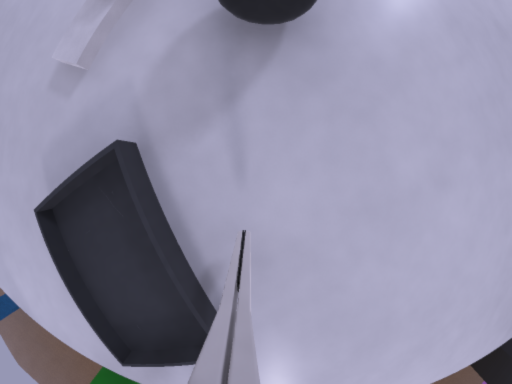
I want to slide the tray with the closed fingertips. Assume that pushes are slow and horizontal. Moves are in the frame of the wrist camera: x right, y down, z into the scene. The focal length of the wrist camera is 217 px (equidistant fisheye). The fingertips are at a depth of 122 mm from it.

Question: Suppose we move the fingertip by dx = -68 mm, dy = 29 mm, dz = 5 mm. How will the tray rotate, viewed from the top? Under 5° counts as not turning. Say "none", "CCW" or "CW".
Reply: none

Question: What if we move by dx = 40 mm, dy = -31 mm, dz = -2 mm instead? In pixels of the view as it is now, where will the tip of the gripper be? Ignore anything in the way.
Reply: (315, 181)

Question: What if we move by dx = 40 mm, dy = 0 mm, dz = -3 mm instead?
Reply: (314, 235)

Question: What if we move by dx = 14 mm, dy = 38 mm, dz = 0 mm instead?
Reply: (268, 295)

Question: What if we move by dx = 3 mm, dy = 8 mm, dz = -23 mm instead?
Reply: (247, 260)

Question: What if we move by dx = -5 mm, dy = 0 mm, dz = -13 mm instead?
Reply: (233, 240)

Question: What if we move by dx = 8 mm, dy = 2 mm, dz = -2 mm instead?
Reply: (258, 238)

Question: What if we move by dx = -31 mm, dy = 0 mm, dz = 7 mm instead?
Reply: (194, 231)
